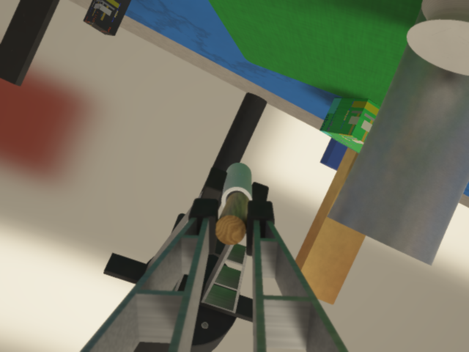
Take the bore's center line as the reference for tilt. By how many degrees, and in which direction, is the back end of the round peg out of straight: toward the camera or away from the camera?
10°, toward the camera
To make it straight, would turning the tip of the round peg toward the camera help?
Yes
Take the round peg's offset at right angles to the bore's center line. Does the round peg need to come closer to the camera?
No.
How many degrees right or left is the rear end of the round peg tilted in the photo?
3° left.
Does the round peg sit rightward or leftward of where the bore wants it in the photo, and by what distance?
Rightward, 1.0 mm
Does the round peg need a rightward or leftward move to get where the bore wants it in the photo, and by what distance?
Leftward, 1.0 mm
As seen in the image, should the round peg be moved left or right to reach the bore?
Left
